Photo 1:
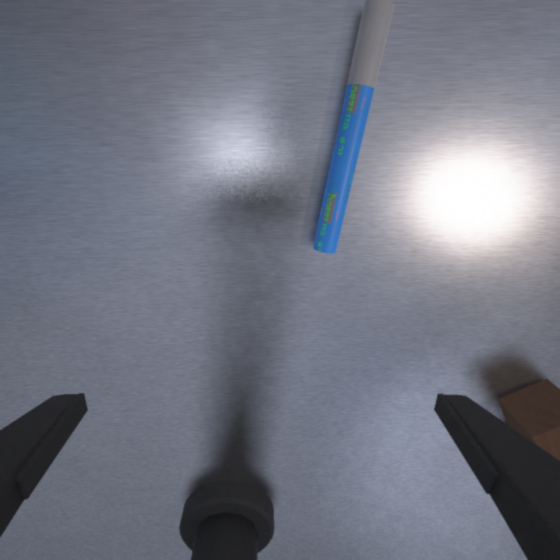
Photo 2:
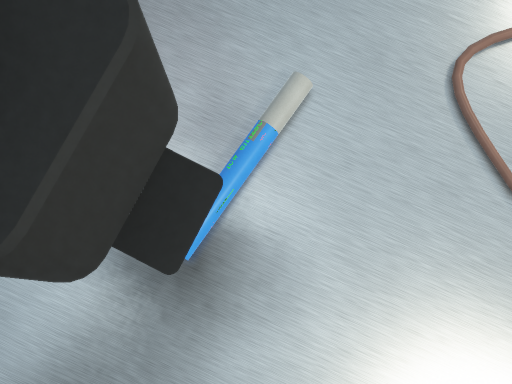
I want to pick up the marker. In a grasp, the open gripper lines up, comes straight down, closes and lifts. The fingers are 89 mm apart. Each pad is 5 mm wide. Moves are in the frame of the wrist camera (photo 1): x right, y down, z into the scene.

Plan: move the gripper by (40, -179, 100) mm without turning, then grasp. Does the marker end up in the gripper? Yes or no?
Yes

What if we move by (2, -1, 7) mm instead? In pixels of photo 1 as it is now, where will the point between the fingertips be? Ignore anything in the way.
(273, 388)

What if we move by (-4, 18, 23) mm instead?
(255, 432)
